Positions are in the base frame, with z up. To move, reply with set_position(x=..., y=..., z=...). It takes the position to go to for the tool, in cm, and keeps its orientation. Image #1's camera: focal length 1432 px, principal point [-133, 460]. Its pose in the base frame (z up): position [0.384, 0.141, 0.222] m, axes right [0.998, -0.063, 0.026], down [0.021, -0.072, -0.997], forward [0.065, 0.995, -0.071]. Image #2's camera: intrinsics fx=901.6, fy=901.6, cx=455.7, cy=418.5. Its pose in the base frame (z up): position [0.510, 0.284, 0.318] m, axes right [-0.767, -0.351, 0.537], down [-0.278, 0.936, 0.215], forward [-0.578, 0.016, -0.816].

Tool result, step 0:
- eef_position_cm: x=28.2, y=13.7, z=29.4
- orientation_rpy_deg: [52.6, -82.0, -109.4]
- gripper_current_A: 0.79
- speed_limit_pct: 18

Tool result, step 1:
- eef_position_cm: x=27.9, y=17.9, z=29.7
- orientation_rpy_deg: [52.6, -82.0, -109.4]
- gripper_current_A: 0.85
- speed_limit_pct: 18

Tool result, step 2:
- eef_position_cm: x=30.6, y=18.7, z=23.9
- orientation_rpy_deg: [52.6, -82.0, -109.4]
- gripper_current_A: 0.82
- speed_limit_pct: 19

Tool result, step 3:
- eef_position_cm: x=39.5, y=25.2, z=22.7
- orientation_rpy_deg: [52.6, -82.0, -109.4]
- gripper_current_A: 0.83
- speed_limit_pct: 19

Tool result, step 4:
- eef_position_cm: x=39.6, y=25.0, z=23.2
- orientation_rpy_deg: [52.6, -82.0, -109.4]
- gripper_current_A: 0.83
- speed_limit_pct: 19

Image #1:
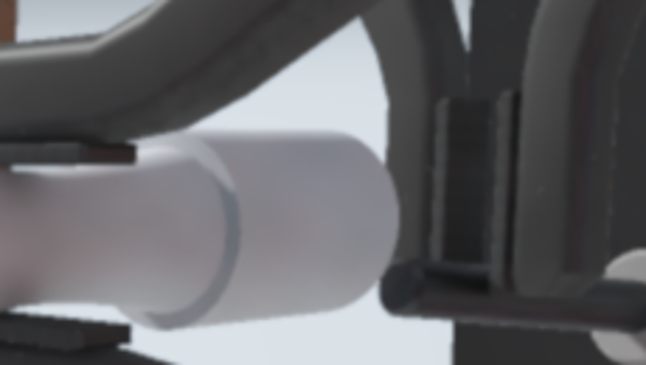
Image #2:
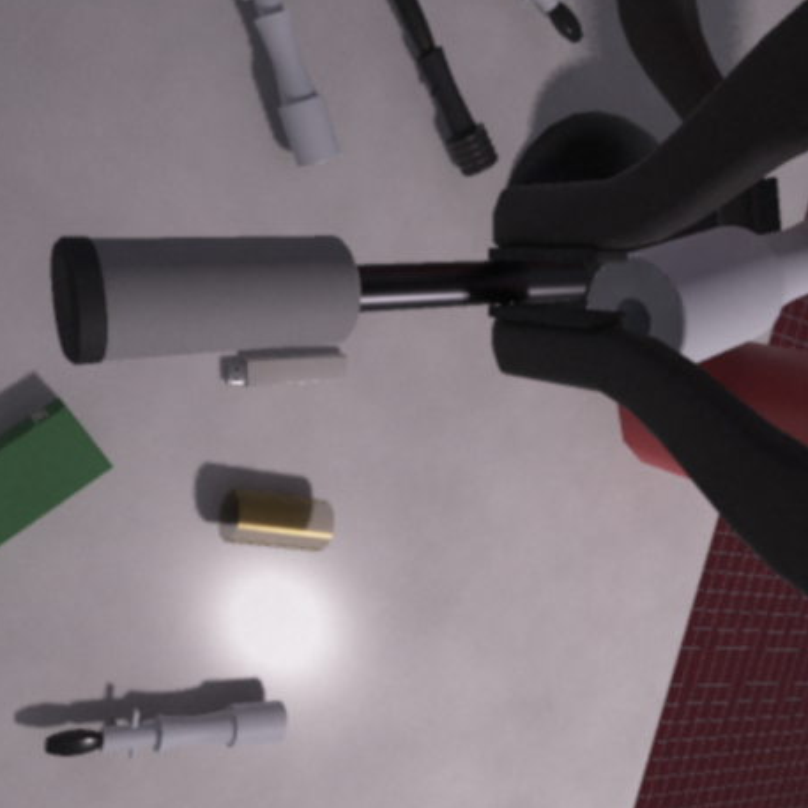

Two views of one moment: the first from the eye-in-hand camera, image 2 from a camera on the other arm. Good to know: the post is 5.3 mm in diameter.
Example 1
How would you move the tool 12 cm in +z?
set_position(x=39.6, y=25.0, z=35.2)
